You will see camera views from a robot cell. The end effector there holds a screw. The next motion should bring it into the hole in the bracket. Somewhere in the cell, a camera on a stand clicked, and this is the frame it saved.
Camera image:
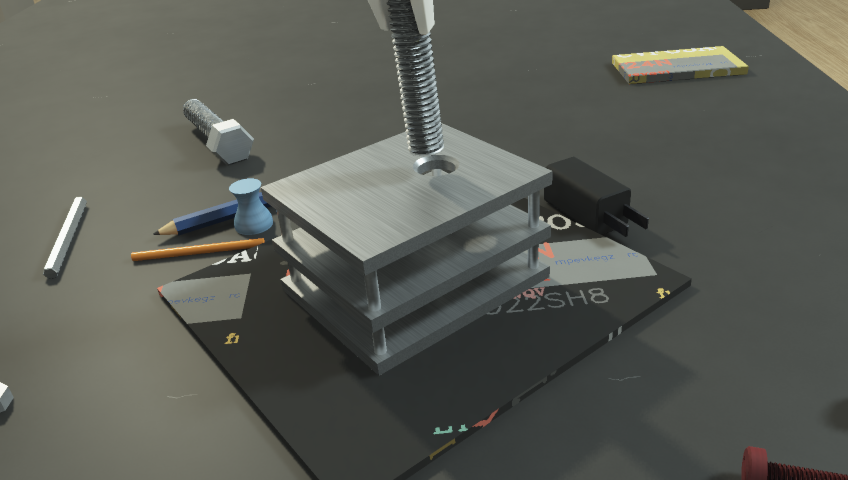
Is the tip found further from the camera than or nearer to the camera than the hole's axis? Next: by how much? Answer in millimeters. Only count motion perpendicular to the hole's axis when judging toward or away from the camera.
5.4 mm nearer
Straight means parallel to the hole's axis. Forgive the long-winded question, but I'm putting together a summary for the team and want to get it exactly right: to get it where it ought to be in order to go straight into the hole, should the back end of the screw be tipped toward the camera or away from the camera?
Toward
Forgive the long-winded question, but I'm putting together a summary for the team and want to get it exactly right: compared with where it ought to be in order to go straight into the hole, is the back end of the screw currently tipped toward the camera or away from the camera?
Away
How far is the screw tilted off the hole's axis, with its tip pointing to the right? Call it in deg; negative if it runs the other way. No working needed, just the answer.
3
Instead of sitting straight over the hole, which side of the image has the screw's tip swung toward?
Right
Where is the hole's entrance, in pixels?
(436, 165)
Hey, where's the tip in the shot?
(426, 149)
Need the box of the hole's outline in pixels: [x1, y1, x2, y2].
[416, 156, 455, 174]
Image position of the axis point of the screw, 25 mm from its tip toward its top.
(419, 94)
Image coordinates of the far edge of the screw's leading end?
(426, 142)
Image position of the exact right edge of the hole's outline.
(455, 163)
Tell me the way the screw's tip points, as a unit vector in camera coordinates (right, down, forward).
[0.13, 0.85, 0.51]
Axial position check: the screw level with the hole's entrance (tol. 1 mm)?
No
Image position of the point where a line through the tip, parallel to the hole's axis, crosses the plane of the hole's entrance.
(428, 171)
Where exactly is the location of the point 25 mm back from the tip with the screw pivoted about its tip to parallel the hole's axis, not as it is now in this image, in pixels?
(422, 94)
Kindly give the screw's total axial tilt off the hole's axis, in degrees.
4
